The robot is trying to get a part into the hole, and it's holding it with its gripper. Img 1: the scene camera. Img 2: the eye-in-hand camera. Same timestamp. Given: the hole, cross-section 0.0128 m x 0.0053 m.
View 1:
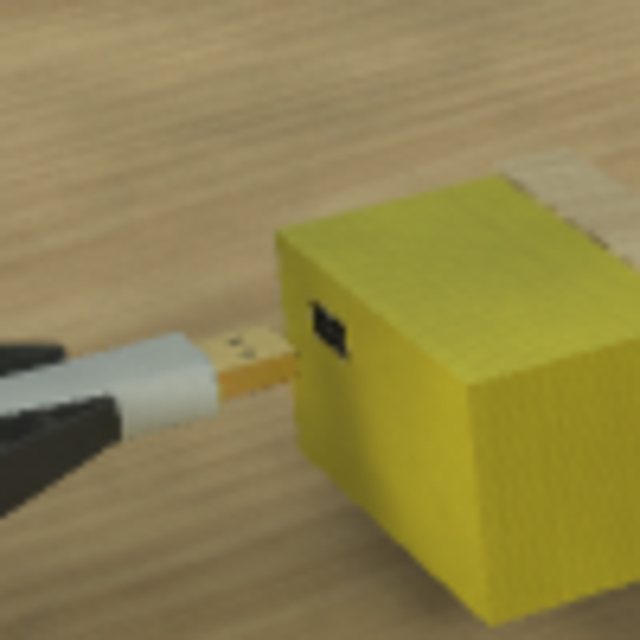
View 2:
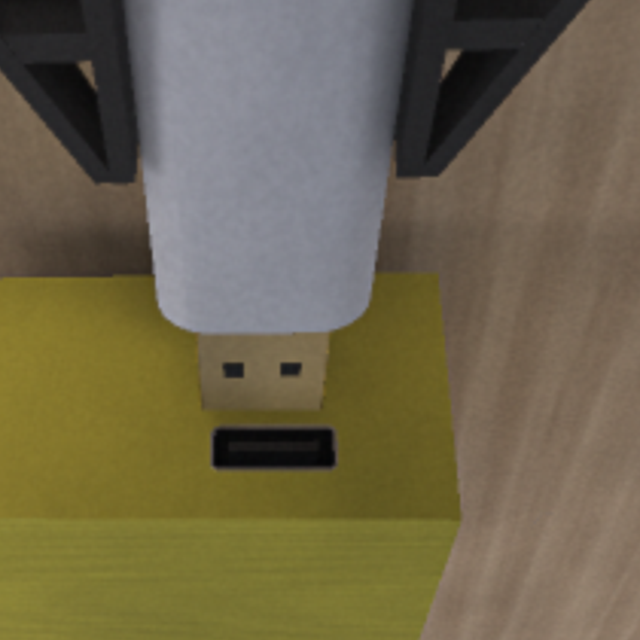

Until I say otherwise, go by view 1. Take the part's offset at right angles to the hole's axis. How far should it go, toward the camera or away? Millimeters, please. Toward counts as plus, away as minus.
-1.0 mm
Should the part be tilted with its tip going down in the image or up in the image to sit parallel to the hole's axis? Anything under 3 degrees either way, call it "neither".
neither
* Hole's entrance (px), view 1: [329, 329]
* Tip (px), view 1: [282, 351]
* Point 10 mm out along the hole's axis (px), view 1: [261, 347]
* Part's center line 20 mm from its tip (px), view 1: [142, 388]
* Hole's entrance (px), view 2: [273, 448]
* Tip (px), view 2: [261, 394]
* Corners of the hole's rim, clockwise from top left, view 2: [214, 428], [333, 428], [334, 468], [212, 468]
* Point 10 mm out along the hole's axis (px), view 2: [276, 381]
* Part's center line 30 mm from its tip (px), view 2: [266, 96]
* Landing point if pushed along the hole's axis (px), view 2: [260, 442]
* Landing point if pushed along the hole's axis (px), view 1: [333, 337]
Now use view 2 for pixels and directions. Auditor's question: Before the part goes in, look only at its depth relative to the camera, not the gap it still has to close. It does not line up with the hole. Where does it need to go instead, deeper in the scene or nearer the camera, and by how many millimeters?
Nearer the camera, 0.7 mm
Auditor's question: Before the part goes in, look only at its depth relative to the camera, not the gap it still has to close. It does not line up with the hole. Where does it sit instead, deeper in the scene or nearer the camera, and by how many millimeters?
Deeper in the scene, 0.7 mm
